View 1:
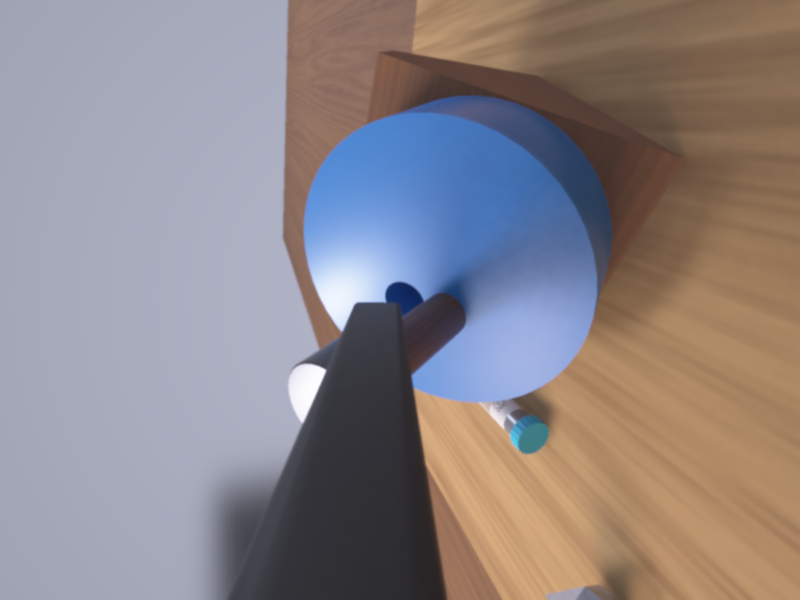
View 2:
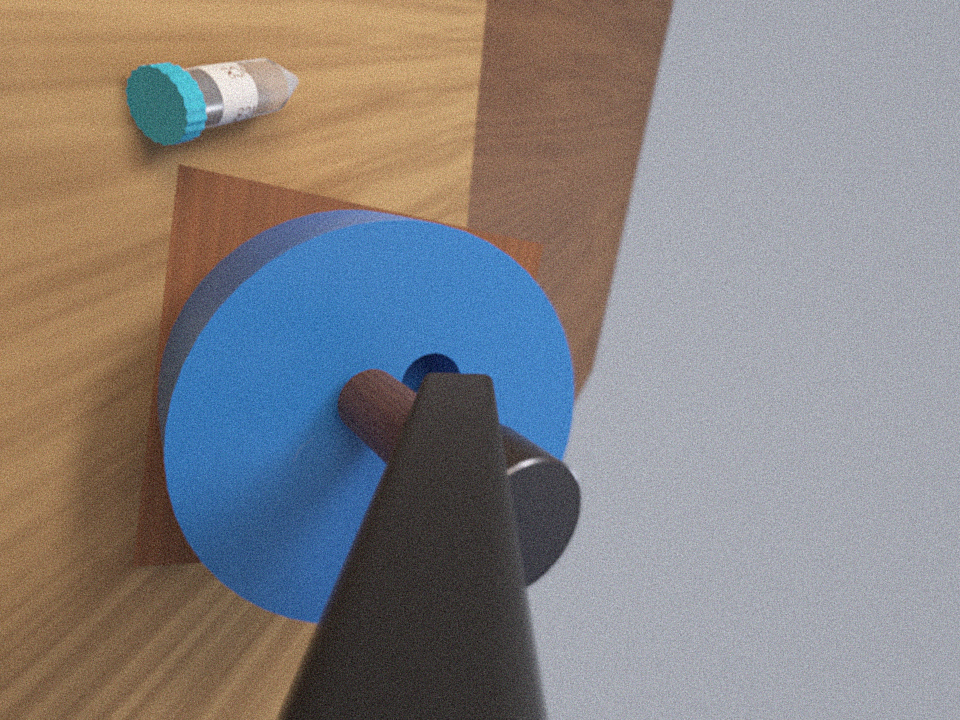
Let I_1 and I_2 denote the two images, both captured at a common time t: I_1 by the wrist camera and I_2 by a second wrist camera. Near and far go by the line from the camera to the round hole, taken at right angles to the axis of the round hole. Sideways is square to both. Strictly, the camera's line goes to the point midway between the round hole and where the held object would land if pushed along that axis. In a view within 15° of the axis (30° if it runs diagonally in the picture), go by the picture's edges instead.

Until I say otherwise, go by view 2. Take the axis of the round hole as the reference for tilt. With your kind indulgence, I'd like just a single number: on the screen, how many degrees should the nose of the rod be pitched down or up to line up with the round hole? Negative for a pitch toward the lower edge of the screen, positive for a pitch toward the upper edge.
-5°
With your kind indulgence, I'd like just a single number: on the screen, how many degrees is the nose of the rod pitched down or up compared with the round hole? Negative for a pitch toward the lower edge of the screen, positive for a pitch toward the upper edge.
+5°
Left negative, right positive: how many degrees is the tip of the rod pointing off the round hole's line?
-7°
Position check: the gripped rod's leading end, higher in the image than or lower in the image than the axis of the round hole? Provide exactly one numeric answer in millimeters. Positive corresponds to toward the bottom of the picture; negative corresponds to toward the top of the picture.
0.7
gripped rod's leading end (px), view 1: (445, 314)
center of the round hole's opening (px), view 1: (404, 301)
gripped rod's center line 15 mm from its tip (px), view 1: (421, 333)
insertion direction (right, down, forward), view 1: [0.48, -0.47, 0.74]
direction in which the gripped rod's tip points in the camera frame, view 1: [0.58, -0.37, 0.73]
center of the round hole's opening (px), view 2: (431, 384)
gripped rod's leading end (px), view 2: (369, 400)
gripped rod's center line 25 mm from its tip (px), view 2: (423, 446)
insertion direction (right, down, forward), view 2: [-0.47, -0.27, 0.84]
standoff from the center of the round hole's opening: 1.2 mm
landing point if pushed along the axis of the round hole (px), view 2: (367, 398)
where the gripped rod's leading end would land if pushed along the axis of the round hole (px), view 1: (447, 312)
